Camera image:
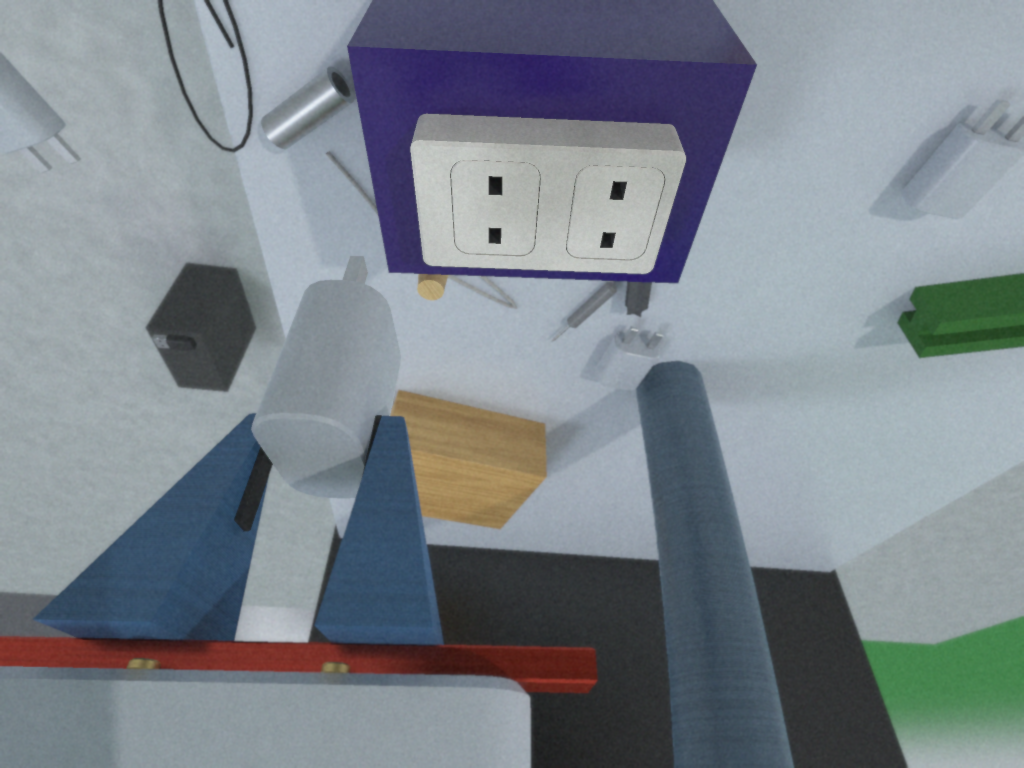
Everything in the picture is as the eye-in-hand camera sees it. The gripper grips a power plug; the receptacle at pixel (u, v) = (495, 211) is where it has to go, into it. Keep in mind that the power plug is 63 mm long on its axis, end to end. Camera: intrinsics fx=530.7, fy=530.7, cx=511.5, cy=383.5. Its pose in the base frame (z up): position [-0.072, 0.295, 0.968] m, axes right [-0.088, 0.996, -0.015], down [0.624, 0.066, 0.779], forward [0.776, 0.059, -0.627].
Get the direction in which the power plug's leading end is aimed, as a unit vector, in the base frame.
[-0.02, 0.01, -1.00]

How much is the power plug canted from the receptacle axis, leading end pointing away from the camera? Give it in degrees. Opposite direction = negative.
-1

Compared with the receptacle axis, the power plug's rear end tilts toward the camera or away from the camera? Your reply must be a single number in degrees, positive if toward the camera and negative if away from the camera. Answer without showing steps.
-1

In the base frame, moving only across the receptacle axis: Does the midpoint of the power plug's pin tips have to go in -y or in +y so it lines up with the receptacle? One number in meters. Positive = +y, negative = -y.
0.0393

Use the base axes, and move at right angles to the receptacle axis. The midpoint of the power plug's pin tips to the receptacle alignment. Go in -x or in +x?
+x

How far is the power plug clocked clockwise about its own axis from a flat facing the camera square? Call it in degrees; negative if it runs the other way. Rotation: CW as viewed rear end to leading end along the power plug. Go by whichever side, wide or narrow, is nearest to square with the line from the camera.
-22

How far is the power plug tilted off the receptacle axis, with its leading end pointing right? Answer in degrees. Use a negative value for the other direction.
0

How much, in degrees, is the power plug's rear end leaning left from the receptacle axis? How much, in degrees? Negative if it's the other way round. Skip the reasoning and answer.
0
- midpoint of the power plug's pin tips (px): (366, 290)
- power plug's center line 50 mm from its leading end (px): (329, 420)
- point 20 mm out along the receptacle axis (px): (493, 243)
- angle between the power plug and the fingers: 1°
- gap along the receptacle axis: 0.0518 m
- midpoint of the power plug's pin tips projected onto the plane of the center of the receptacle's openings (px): (392, 199)
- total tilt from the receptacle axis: 1°
